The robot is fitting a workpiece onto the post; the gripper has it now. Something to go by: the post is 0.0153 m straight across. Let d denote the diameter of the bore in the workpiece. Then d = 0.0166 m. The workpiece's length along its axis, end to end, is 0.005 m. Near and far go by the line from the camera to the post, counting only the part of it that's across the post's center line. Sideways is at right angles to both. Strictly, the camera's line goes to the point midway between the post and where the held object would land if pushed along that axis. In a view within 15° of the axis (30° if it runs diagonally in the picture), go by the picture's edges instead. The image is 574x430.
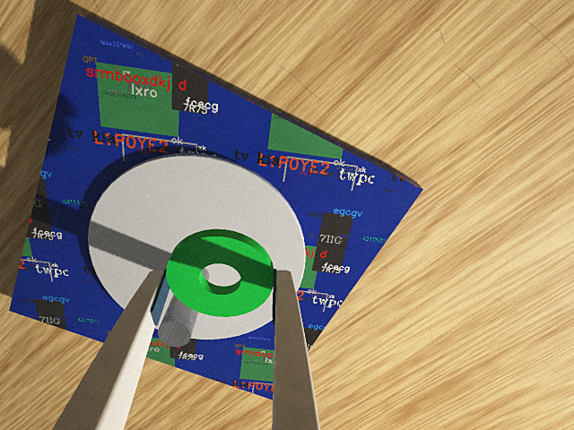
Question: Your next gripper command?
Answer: Tilt the workpiece's tail end 2° left and 6° to the near side, pivoting on its leading end. Shift the workpiece 11.0 mm left and 44.9 mm to the far side. Then slide it straight on.

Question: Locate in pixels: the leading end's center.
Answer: [222, 271]

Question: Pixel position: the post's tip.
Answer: [174, 334]

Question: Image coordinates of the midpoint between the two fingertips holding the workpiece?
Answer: [222, 275]

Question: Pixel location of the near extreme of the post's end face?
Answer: [178, 322]

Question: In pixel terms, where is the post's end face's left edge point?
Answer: [158, 330]

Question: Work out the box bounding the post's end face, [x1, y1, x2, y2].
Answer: [157, 321, 190, 346]

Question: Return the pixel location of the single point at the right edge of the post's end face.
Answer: [190, 338]

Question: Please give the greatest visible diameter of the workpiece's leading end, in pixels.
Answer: 105 px

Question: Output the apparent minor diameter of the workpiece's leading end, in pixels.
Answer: 78 px

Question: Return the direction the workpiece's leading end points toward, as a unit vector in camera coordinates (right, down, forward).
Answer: [0.00, -0.54, 0.84]

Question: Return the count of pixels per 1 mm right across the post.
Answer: 2.2

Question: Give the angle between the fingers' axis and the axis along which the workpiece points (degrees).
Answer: 4°

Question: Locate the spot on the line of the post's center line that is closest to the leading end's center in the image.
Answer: [171, 341]

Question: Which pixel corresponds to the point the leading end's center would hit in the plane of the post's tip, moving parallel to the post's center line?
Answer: [223, 264]
